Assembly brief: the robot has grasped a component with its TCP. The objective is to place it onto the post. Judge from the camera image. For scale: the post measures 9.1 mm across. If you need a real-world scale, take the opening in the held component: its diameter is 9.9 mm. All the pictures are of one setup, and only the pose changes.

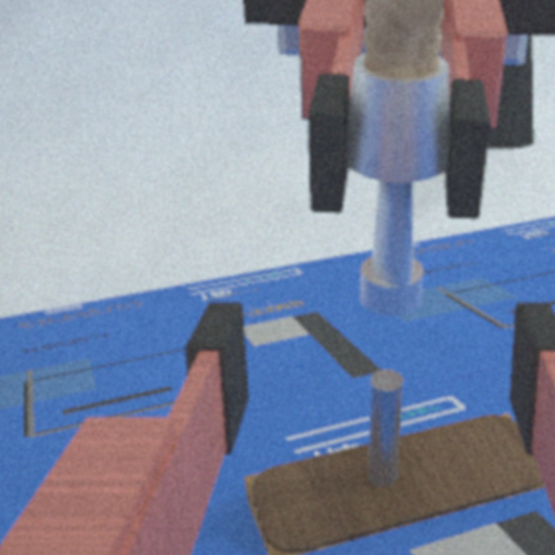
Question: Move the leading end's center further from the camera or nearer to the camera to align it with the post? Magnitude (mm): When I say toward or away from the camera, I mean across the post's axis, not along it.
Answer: 0.0 mm
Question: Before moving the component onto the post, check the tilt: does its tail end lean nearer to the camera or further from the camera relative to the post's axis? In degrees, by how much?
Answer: 0°
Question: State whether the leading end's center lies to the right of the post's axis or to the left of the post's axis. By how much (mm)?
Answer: 0.0 mm

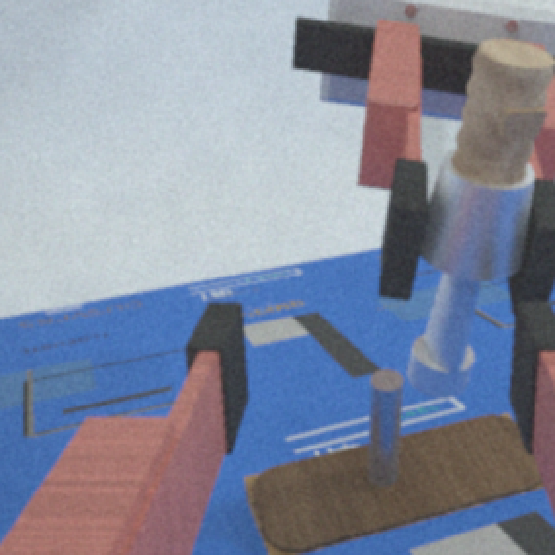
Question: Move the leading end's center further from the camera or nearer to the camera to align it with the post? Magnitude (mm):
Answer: Further, 10.3 mm
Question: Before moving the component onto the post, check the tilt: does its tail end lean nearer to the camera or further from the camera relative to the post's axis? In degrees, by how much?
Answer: 0°
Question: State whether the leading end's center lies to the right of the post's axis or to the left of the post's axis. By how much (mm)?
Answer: Right, 13.6 mm

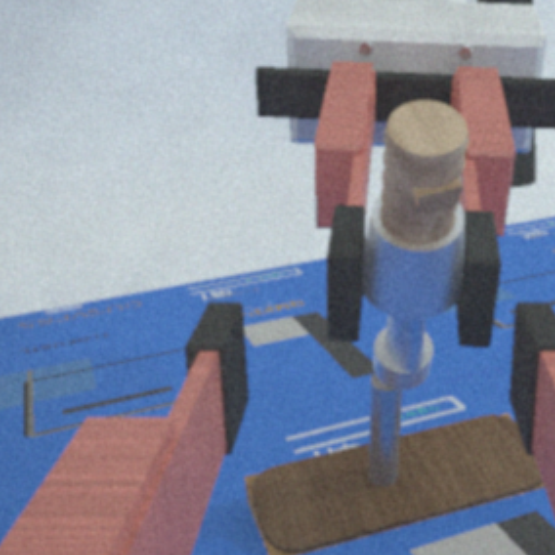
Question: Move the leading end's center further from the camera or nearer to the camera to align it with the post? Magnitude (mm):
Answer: Nearer, 0.6 mm
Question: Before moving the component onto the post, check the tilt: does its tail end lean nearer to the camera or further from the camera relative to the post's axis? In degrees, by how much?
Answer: Nearer, 18°
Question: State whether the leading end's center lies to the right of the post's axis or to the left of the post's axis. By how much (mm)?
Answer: Right, 3.9 mm

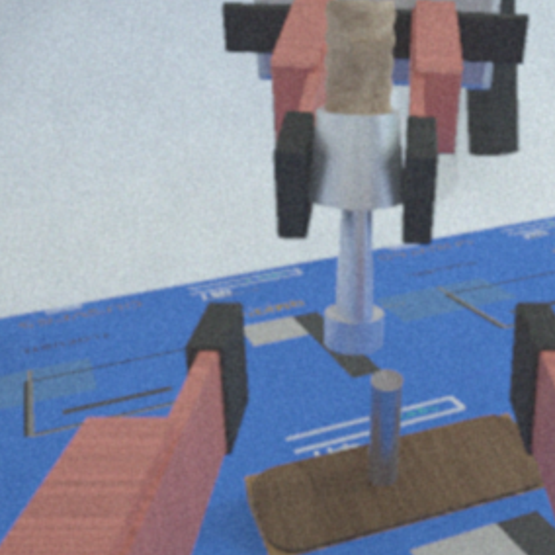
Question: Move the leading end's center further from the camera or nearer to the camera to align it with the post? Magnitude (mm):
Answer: Nearer, 0.3 mm
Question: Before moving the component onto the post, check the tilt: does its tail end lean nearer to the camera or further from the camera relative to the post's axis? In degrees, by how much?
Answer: Further, 16°
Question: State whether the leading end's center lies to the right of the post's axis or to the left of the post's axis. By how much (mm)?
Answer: Left, 9.5 mm

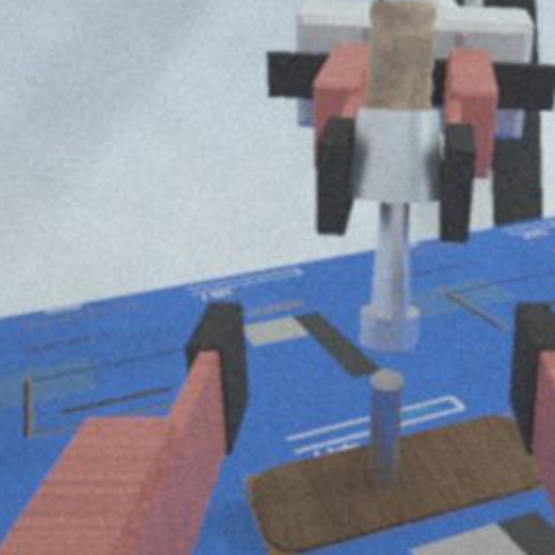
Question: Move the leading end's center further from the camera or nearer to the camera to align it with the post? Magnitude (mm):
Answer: Nearer, 1.3 mm
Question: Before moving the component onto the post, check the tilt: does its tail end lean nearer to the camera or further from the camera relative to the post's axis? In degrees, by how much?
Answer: Further, 20°
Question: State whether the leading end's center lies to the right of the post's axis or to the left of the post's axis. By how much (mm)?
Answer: 0.0 mm

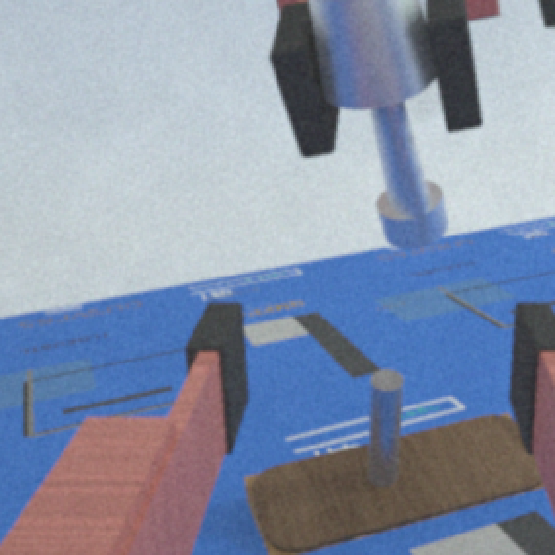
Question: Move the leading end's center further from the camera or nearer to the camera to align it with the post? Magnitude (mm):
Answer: Further, 1.4 mm
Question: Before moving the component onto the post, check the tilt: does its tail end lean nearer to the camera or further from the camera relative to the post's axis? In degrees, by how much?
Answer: Nearer, 7°
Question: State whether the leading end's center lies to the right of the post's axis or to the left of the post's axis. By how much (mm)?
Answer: Right, 5.5 mm

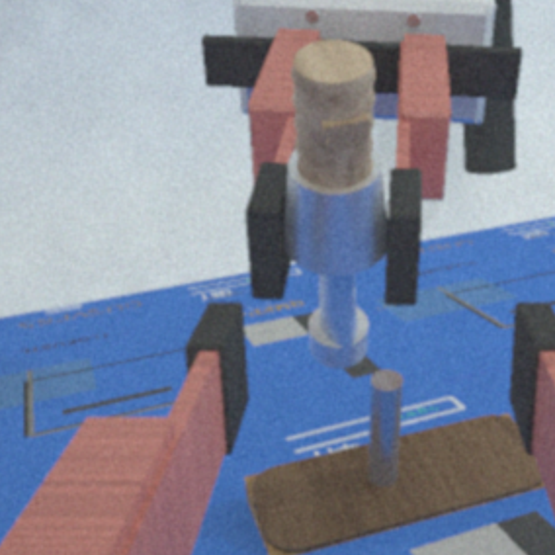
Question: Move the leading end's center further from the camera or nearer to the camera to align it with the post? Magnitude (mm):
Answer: Nearer, 0.6 mm
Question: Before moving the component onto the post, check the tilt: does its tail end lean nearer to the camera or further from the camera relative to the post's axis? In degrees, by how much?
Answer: Nearer, 12°
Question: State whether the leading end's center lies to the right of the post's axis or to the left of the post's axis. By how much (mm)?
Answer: Left, 13.6 mm
